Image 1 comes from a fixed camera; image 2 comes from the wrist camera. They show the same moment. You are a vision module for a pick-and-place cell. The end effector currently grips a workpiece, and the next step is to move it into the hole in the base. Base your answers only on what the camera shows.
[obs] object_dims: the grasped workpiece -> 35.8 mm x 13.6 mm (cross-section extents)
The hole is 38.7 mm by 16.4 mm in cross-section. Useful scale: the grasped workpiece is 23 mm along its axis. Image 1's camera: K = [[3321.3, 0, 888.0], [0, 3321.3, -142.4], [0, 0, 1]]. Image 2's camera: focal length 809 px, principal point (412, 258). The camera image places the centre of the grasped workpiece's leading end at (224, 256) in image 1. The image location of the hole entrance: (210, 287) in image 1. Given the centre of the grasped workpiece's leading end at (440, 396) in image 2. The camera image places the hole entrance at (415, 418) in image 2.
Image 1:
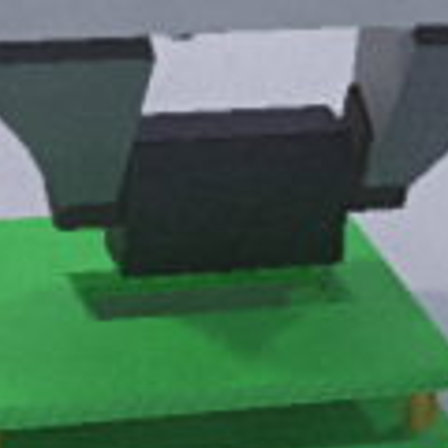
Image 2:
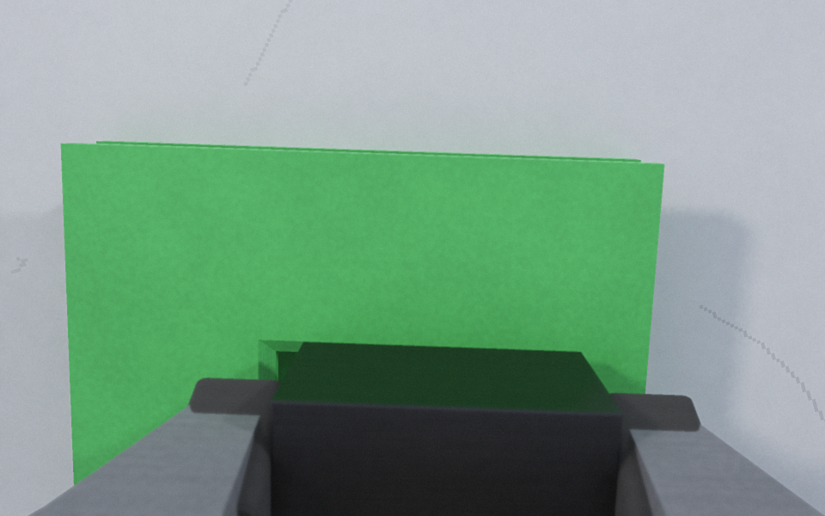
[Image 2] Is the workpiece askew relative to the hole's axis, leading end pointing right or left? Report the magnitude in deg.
0°
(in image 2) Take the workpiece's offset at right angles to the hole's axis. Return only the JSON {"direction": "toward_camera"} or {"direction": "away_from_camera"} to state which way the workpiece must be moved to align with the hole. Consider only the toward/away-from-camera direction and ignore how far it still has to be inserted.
{"direction": "away_from_camera"}
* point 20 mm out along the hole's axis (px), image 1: (216, 170)
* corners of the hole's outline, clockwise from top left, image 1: (79, 276), (314, 260), (342, 297), (100, 315)
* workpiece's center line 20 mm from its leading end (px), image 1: (230, 139)
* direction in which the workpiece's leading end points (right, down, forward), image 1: [-0.10, 0.96, 0.24]
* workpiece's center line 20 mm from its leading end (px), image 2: (443, 459)
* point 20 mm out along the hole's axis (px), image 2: (412, 483)
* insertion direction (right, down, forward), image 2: [0.02, -0.17, 0.99]
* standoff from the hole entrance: 3.3 mm
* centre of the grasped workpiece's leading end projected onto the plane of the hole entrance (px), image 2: (439, 388)
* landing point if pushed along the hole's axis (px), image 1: (223, 275)
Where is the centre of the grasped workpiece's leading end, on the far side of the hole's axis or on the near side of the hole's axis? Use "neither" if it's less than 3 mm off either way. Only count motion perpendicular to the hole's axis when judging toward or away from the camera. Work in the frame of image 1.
far side
